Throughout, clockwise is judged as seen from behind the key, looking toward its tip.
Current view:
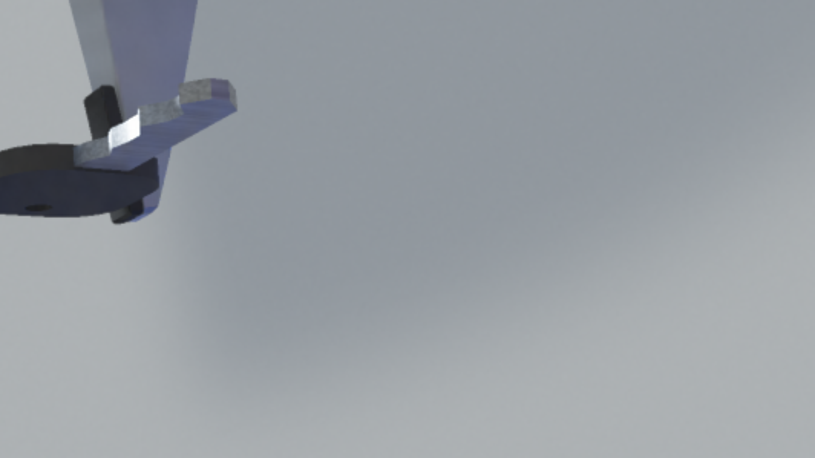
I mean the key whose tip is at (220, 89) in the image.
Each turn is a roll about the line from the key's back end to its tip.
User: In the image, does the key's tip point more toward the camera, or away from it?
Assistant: Toward

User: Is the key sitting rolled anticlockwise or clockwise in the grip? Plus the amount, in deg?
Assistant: 9° anticlockwise

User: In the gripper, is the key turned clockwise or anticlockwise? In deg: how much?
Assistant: 9° anticlockwise
